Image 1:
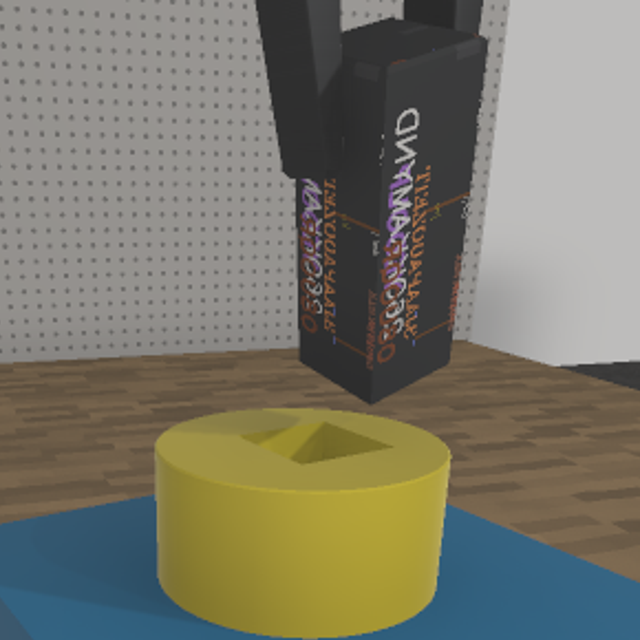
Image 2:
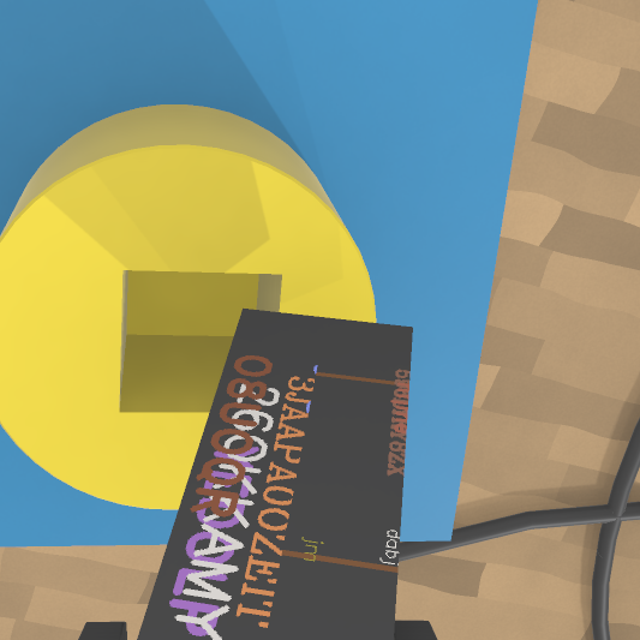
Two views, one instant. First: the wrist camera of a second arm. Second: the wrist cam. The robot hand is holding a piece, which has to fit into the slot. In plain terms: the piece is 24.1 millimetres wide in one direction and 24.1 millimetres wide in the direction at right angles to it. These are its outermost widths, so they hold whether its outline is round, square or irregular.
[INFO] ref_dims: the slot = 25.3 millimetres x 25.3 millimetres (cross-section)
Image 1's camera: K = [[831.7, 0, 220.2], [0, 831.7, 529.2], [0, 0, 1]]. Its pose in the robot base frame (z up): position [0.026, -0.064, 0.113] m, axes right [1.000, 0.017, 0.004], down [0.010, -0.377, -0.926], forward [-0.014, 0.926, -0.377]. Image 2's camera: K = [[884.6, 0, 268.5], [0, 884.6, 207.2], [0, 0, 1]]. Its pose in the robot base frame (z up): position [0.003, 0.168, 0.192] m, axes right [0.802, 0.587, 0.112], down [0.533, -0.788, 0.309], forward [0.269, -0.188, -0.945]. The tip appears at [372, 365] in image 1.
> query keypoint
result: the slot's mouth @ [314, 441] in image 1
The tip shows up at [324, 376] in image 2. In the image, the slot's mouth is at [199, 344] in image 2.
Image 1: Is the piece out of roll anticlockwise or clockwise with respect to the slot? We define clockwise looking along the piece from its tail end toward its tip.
Anticlockwise

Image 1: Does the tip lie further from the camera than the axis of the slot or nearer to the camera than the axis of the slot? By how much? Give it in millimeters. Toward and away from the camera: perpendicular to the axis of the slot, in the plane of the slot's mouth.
Further, 13.3 mm

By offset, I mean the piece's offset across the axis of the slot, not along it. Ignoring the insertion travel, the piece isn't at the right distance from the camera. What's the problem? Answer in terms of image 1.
It's too far from the camera.

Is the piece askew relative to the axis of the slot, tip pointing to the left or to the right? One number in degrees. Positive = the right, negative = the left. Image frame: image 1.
2

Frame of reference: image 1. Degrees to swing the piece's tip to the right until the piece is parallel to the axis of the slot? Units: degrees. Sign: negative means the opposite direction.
-2

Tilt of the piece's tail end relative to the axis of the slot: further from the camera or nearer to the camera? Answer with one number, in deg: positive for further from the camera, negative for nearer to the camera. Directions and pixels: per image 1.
-22

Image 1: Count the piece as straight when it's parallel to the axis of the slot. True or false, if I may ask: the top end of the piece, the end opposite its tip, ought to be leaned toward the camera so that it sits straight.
False
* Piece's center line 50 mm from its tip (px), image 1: [384, 139]
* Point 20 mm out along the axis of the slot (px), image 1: [318, 351]
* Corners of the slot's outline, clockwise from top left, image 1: [236, 435], [324, 421], [394, 447], [301, 464]
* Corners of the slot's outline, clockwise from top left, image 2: [122, 270], [282, 274], [270, 413], [119, 412]
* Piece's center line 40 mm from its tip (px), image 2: [280, 624]
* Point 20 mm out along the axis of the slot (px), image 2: [204, 408]
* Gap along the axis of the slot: 14.8 mm
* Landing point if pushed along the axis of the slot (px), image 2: [309, 332]
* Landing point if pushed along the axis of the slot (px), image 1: [368, 428]
